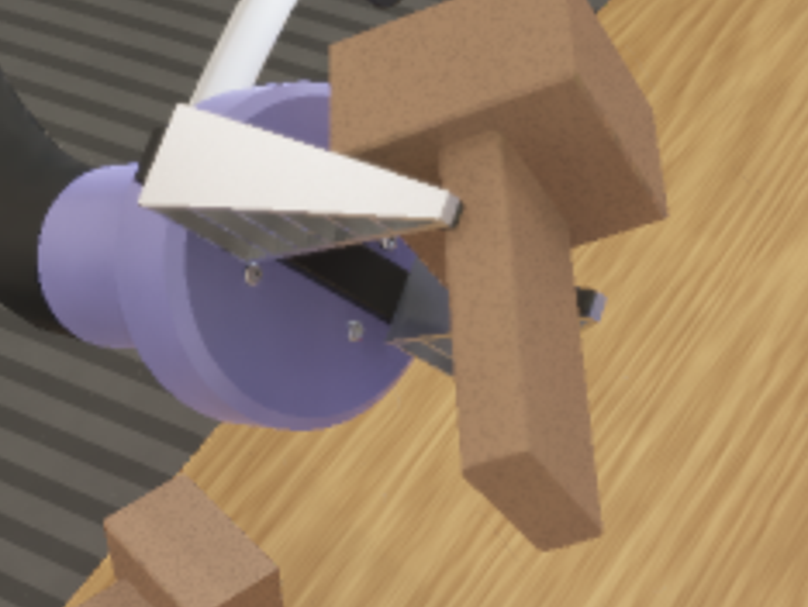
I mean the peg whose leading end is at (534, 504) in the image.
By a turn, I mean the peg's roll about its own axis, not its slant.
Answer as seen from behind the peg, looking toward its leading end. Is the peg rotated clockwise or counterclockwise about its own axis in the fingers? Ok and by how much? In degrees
counterclockwise, 16 degrees

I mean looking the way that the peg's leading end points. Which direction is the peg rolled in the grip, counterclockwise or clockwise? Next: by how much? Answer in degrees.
counterclockwise, 16 degrees

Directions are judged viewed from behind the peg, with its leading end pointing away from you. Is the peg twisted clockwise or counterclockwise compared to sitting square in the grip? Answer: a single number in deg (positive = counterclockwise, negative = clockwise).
+16
